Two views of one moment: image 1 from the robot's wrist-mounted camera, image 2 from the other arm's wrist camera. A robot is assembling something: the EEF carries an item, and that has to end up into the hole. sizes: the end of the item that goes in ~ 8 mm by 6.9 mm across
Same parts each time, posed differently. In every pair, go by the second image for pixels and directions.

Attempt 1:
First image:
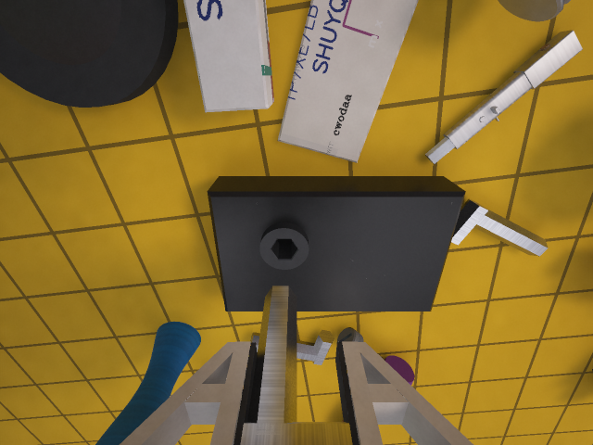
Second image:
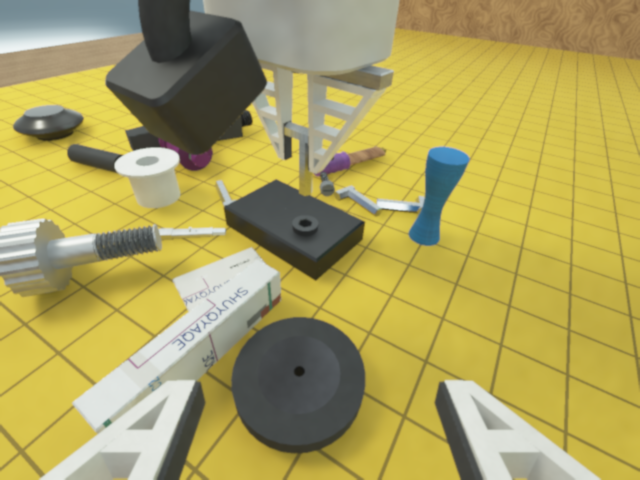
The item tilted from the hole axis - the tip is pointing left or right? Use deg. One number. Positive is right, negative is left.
0
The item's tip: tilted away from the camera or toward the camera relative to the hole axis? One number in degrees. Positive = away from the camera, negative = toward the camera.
0
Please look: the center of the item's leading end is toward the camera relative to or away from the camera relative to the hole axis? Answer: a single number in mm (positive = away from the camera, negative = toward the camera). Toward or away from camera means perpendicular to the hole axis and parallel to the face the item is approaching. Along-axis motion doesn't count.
0
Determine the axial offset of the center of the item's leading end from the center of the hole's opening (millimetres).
21

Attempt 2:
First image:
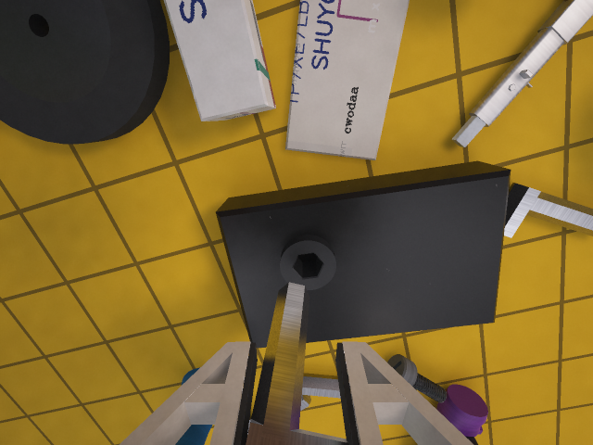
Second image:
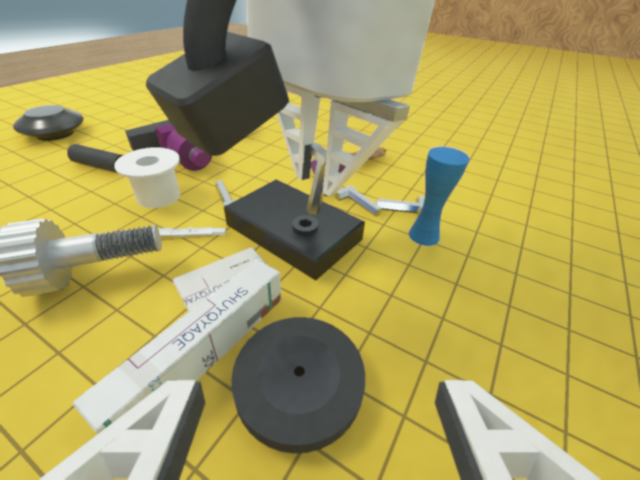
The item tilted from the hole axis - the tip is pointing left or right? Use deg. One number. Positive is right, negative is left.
-11
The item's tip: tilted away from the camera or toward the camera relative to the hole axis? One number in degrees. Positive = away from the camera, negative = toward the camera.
-3
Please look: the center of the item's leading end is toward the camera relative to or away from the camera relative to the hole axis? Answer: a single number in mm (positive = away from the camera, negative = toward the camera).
-1
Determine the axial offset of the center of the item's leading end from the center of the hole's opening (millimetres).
9

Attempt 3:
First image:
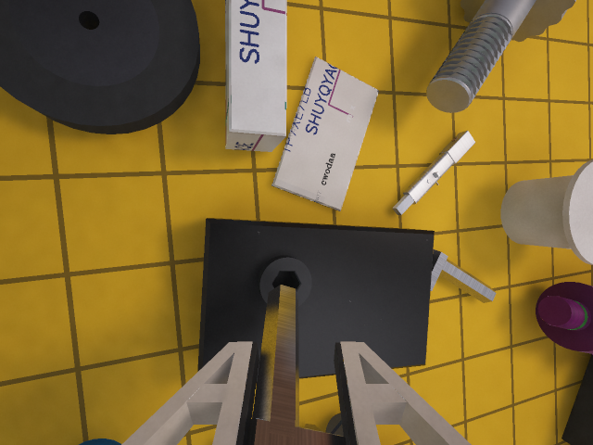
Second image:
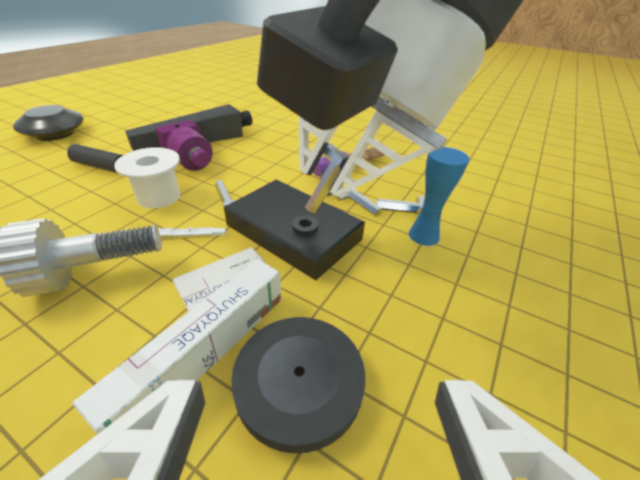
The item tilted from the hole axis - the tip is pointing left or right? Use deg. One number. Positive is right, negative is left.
-27
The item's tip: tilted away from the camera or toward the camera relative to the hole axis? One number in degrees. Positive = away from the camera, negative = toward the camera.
-13
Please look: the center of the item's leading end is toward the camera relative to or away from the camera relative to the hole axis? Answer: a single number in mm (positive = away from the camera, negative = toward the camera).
-2
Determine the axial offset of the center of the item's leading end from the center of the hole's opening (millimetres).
11

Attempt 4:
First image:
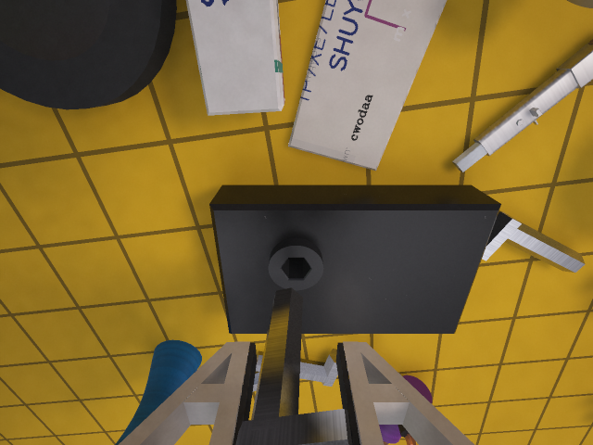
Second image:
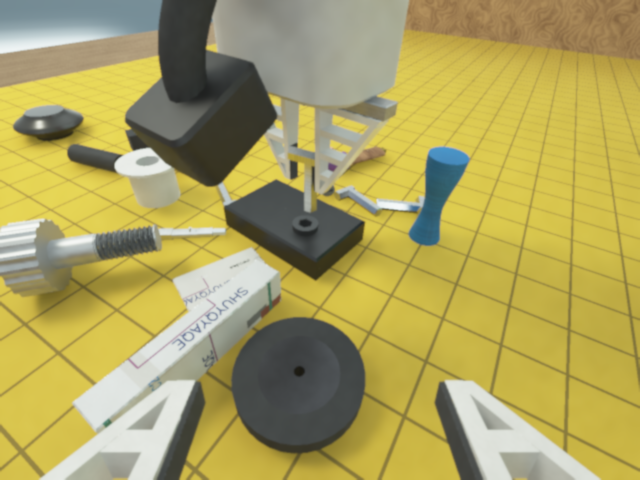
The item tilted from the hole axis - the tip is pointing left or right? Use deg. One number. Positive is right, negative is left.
0
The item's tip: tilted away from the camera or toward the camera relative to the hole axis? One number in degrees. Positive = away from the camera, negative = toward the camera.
4
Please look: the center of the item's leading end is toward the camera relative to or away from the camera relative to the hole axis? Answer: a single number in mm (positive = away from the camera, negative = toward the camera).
0
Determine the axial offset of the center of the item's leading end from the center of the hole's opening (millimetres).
10

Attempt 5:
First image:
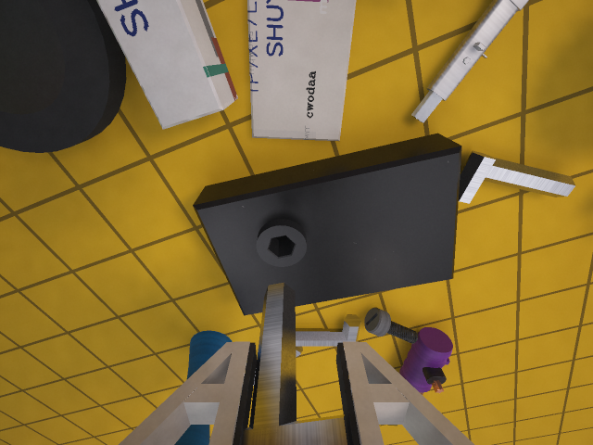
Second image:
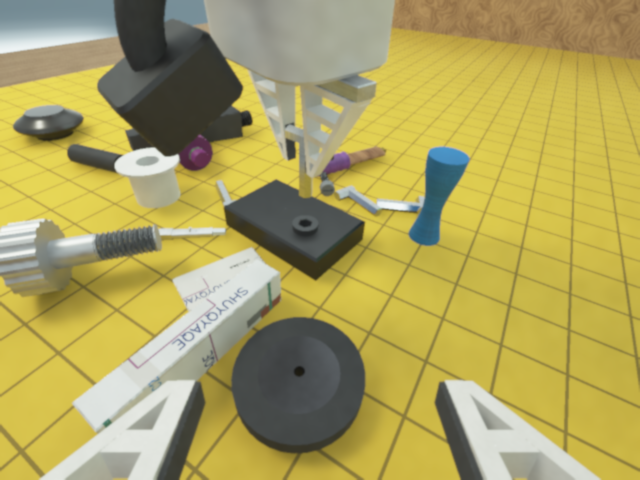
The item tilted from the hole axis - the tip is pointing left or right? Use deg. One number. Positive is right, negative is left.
0
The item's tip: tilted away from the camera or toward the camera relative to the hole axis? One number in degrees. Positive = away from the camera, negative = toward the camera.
0
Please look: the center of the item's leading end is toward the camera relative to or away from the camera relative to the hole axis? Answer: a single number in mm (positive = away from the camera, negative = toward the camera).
0
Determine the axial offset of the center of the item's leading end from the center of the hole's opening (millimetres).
20
